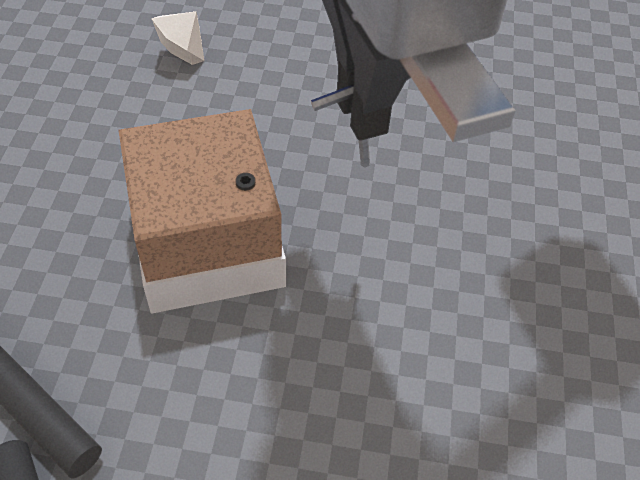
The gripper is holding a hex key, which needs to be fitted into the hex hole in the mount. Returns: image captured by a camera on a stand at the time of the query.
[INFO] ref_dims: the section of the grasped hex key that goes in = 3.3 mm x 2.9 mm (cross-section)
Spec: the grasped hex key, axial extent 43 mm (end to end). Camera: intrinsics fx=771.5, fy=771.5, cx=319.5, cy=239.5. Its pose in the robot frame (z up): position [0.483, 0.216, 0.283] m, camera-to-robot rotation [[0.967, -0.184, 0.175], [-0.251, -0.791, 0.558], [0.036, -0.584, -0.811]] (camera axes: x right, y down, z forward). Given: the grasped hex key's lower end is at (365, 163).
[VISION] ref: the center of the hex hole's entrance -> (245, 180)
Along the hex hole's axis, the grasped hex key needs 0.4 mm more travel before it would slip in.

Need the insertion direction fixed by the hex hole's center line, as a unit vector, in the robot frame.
[0.00, 0.00, -1.00]

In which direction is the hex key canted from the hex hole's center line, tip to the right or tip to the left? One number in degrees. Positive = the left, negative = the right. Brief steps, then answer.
Tip at (365, 163)
10 mm back along its center line: (364, 147)
If it were straight, that would be at (367, 143)
The difference has a component of 3.9 px to the left
At about 3.07 px/mm, that's 3.9 / 3.07 = 1.3 mm
Its upper end leans asin(1.3 / 10) = 7° that way, so its tip points to the right
Answer: -7

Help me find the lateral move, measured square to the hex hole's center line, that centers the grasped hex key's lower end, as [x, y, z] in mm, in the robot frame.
[-40.5, 2.3, 0.0]

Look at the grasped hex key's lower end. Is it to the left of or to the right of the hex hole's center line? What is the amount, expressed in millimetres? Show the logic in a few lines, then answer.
Tip at (365, 163), hex hole at (245, 180)
Gap along the axis ≈ 0.4 mm
Pushed straight in, it lands at (365, 164)
Its miss has a component of 119.2 px to the right
Scale that way ≈ 3.01 px/mm
Offset = 119.2 / 3.01 = 39.6 mm
Answer: 39.6 mm right

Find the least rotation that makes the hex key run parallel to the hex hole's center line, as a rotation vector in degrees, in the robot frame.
[-7, 10, 0]

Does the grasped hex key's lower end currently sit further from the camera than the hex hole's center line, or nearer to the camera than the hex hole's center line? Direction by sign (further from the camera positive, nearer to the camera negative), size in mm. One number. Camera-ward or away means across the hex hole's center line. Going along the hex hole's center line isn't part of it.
8.6

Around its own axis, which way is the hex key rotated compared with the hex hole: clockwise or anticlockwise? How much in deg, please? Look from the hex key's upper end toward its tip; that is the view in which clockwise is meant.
Unclear from this view: somewhere between 13° clockwise and 18° anticlockwise. I'd look again from closer, or from another side.

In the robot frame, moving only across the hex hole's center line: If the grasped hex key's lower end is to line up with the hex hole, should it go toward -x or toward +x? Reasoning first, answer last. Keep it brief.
Move to the right ≈ -39.7 mm, along [0.96, -0.26, 0.00]
Move further from the camera ≈ -8.6 mm, along [0.26, 0.96, 0.00]
x: -39.7 × 0.96 + -8.6 × 0.26 = -40.3 mm
Answer: -x

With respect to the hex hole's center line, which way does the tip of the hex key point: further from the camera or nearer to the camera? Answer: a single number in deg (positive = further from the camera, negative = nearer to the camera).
10
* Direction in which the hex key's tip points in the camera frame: [0.09, 0.44, 0.89]
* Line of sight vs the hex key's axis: 32°
